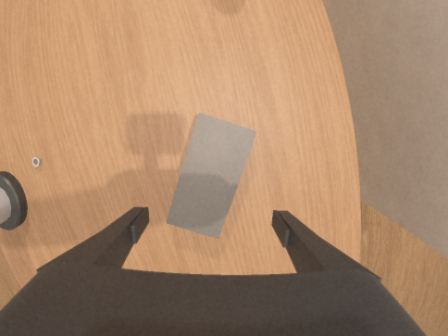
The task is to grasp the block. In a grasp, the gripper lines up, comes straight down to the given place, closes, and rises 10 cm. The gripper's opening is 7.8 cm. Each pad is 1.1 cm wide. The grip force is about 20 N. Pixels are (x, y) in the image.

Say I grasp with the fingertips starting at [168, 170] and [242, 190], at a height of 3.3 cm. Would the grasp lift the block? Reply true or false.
true
